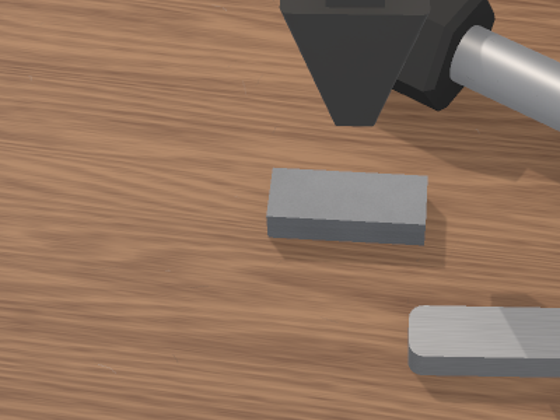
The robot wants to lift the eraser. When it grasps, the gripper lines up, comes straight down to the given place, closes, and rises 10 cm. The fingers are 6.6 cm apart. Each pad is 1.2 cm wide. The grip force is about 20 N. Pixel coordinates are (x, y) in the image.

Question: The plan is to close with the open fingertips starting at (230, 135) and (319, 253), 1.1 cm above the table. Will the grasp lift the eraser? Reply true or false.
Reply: false
